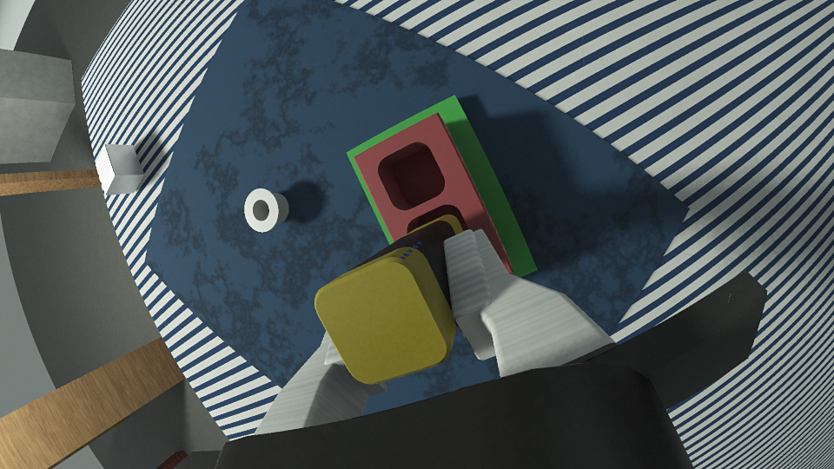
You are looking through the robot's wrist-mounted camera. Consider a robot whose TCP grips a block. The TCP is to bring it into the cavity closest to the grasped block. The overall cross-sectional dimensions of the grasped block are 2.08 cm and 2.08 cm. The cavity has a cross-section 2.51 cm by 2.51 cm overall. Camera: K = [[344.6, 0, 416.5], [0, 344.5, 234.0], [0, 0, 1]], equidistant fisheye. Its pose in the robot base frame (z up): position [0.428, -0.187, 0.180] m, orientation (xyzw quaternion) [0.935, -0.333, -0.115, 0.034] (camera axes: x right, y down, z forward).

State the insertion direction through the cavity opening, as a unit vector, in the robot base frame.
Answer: [0.00, 0.00, -1.00]

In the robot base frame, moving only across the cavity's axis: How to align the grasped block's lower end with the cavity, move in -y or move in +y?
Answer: +y

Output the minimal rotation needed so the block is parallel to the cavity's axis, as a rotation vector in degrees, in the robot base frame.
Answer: [0, 1, 0]

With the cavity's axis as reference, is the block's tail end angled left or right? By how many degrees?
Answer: Left, 1 degree

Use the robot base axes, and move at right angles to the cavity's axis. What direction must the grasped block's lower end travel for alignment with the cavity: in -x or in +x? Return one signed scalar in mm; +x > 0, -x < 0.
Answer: -1

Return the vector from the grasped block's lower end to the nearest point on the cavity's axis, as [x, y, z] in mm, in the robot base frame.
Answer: [-0.7, 2.0, 0.0]

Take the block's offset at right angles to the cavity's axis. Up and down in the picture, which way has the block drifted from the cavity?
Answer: Down

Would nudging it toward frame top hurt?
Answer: No
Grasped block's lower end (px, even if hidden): (441, 245)
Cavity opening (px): (440, 238)
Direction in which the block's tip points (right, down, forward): [0.20, -0.14, 0.97]
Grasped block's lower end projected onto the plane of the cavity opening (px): (444, 241)
